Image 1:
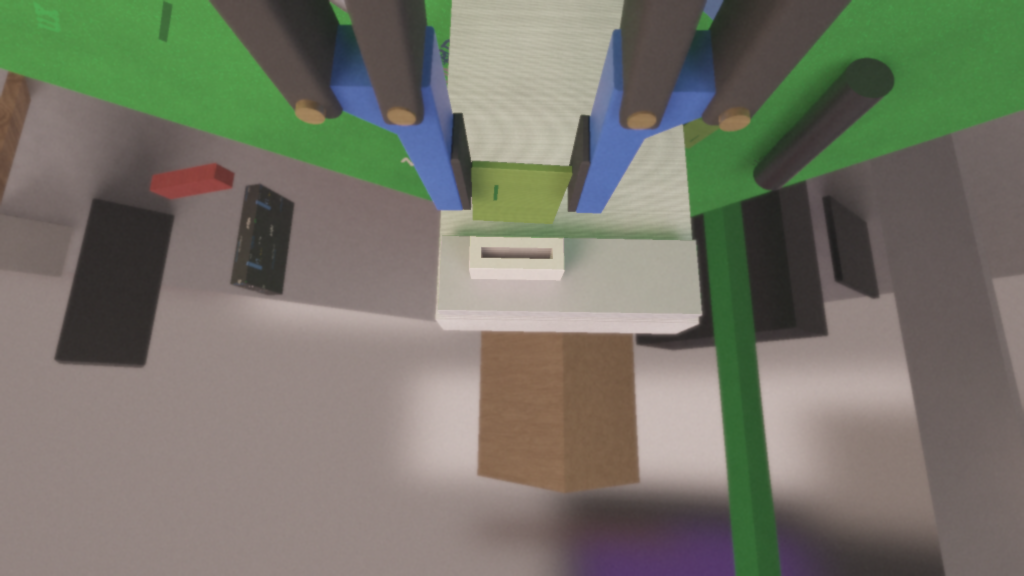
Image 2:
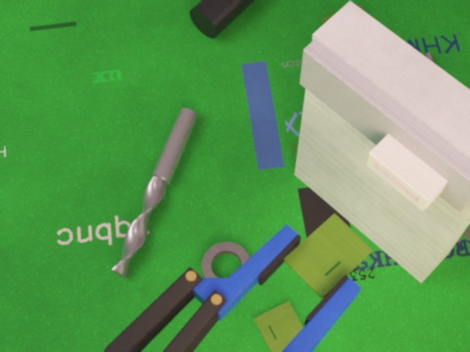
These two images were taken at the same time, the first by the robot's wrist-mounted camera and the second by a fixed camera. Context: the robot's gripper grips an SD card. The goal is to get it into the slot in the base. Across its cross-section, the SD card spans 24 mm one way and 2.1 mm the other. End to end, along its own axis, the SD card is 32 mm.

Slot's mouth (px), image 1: (516, 252)
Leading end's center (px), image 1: (512, 219)
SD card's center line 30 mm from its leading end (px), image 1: (521, 170)
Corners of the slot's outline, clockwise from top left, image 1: (481, 246), (552, 248), (552, 259), (480, 257)
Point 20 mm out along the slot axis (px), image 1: (518, 233)
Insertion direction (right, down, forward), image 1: [-0.02, 0.24, 0.97]
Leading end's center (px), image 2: (353, 232)
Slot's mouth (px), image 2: (395, 182)
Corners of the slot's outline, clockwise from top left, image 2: (374, 162), (419, 198), (417, 202), (373, 166)
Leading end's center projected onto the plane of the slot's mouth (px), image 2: (399, 185)
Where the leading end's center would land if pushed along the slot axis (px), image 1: (511, 252)
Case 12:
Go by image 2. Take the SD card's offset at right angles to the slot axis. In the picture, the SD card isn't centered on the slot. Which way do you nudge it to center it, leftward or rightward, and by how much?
Leftward, 2.1 mm
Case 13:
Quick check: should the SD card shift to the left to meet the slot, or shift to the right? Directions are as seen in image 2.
It should shift to the left.
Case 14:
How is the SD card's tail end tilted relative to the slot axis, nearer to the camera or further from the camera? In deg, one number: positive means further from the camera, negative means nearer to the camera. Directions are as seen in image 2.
+1
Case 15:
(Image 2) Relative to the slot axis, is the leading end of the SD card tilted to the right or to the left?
Right
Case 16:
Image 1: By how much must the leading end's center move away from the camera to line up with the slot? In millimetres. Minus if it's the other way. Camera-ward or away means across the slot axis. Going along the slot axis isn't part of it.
-0.1
